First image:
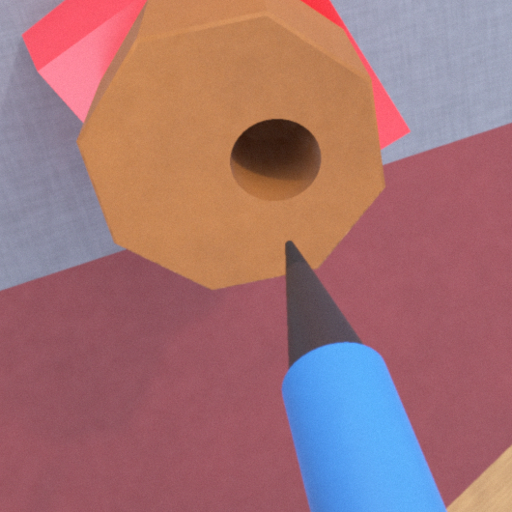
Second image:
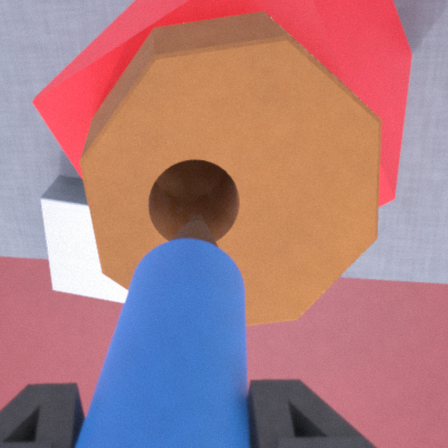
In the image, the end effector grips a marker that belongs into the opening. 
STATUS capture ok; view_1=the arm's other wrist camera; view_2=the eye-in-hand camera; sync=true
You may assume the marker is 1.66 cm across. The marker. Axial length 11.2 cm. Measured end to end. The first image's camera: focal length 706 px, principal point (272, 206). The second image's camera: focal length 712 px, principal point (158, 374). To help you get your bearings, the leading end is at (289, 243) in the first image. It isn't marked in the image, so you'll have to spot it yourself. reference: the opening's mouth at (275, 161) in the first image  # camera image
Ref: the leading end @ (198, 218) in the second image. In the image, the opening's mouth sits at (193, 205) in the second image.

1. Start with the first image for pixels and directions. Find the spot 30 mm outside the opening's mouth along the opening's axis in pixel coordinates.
(288, 233)
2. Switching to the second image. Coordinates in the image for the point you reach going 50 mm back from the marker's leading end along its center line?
(181, 335)
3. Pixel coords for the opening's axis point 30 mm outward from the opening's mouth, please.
(201, 261)
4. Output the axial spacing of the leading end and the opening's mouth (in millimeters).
24.2 mm
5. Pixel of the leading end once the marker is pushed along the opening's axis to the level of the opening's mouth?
(192, 177)
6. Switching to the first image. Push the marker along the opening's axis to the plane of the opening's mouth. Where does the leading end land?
(279, 185)
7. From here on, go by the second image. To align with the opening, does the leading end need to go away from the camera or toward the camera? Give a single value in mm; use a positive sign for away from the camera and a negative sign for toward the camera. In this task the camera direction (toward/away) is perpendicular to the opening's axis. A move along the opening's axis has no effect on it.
+6.2
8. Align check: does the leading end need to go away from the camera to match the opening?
yes
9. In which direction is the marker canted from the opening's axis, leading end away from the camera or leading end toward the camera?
away
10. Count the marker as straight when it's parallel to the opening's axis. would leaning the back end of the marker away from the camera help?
yes
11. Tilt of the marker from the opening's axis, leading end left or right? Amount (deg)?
right, 5°
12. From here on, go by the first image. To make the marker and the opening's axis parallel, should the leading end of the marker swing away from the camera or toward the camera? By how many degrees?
away, 5°
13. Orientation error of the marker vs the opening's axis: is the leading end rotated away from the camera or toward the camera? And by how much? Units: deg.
toward, 5°
